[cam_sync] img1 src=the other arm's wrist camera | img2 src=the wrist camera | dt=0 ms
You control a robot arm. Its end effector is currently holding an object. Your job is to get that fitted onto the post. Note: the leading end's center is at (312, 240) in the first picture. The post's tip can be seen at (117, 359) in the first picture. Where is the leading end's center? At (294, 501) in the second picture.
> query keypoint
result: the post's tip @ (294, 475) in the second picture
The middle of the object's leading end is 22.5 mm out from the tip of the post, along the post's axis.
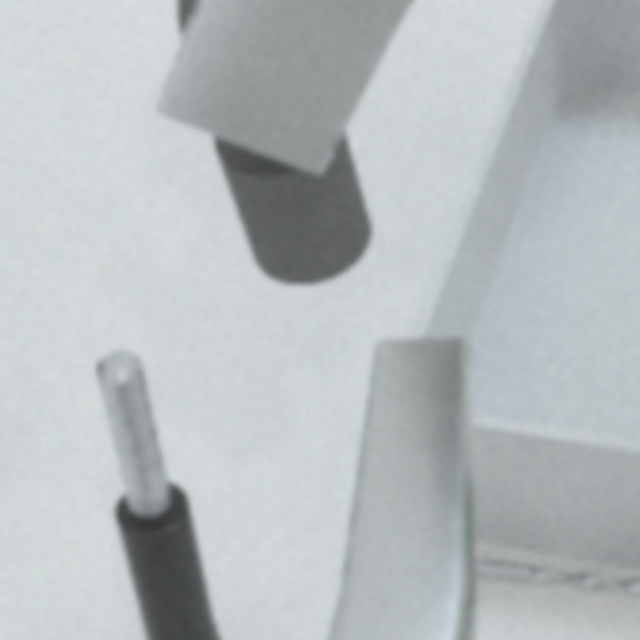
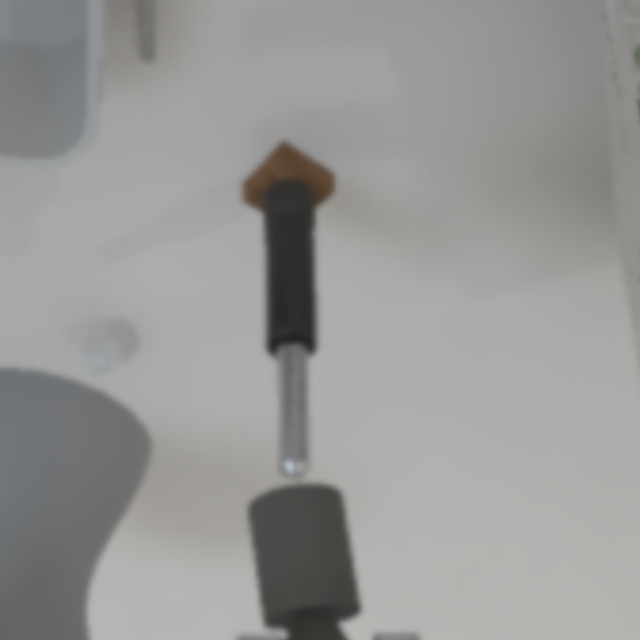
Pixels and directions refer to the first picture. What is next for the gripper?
Swing the object's tail end 8 degrees to the right and 5 degrees away from the viewer, pivoting on its leading end. Shift the object 30 mm to the left and 7 mm away from the viewer. Then slide it straight on.
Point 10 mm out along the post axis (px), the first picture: (105, 309)
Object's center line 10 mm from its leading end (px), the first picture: (296, 189)
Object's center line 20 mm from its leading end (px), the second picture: (311, 610)
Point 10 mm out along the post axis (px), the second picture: (295, 517)
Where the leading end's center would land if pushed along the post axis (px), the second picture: (292, 391)
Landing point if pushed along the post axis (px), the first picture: (327, 357)
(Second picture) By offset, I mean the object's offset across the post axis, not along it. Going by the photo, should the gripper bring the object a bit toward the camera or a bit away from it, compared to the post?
A bit away from the camera, 31 mm.
